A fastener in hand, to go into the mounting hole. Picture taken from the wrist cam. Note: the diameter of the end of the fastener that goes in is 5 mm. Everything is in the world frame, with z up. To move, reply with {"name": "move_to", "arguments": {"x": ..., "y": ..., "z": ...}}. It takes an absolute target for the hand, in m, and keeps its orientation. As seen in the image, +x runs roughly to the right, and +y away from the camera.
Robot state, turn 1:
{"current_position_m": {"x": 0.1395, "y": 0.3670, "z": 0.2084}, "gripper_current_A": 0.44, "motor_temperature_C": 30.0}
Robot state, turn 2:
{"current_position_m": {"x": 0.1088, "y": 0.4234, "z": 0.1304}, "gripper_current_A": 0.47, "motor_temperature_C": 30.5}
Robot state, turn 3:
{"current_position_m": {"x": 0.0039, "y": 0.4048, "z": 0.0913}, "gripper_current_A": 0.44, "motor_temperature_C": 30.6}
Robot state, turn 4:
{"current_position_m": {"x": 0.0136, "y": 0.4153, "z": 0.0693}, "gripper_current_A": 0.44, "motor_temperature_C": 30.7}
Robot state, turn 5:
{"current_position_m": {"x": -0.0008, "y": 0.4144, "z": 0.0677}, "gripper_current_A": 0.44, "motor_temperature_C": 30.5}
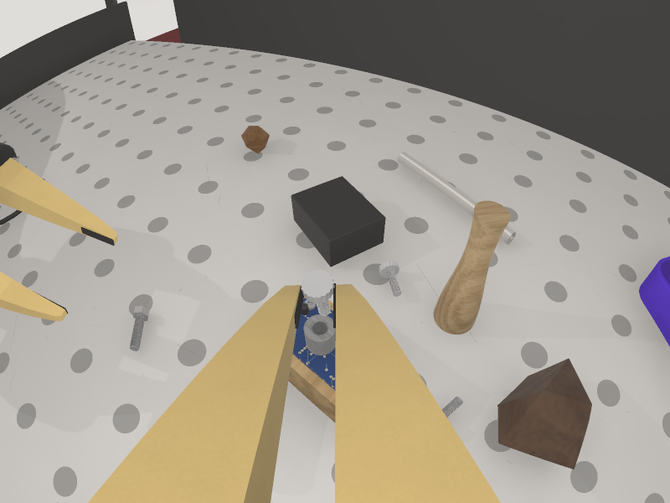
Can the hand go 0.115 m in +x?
{"name": "move_to", "arguments": {"x": 0.1142, "y": 0.4144, "z": 0.0677}}

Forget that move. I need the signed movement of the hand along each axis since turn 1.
{"x": -0.1403, "y": 0.0474, "z": -0.1407}

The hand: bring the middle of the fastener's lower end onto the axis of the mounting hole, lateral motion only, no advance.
{"name": "move_to", "arguments": {"x": -0.0035, "y": 0.4129, "z": 0.0677}}
